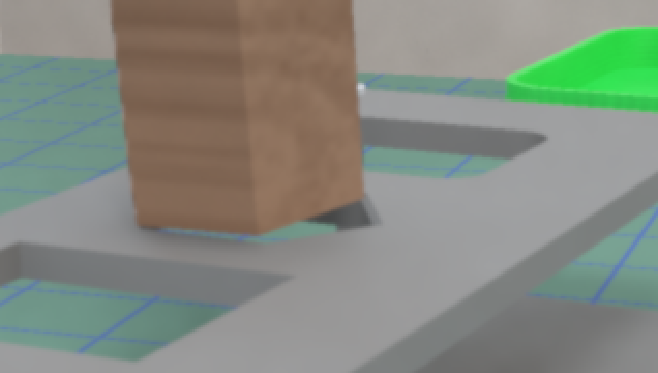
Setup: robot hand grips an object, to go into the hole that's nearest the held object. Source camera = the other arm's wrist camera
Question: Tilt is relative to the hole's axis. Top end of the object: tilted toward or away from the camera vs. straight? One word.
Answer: toward

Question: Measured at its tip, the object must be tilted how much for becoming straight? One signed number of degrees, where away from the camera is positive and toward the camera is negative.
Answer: -9°

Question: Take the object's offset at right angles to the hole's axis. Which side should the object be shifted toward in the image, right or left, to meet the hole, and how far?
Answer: Right, 2.0 mm

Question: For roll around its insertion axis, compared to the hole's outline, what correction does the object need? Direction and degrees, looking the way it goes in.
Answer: Clockwise 2°

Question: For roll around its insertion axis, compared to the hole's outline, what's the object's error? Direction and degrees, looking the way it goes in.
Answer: Counterclockwise 2°

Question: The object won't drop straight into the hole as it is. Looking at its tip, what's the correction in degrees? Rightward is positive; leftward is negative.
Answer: -5°

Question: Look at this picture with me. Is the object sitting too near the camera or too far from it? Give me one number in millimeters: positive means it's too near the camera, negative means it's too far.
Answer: +5.6 mm

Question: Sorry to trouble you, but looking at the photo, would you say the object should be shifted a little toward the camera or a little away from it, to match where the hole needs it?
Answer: away

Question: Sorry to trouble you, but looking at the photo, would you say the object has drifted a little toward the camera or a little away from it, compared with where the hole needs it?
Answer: toward
